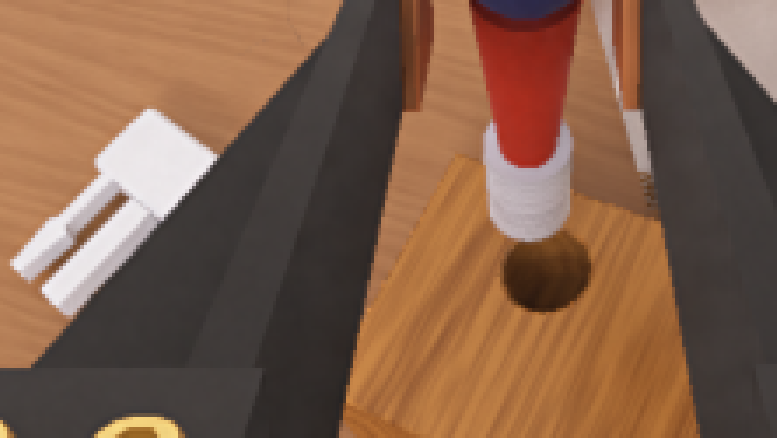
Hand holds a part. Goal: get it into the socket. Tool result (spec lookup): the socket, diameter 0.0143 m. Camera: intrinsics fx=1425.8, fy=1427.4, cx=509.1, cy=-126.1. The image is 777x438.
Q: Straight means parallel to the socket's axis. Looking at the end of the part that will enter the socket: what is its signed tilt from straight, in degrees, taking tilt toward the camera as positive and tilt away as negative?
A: -6°
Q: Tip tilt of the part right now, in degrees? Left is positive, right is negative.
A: +10°
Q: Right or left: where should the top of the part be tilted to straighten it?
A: left
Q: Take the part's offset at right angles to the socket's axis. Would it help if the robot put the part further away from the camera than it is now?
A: No
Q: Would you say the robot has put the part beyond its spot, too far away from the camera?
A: Yes
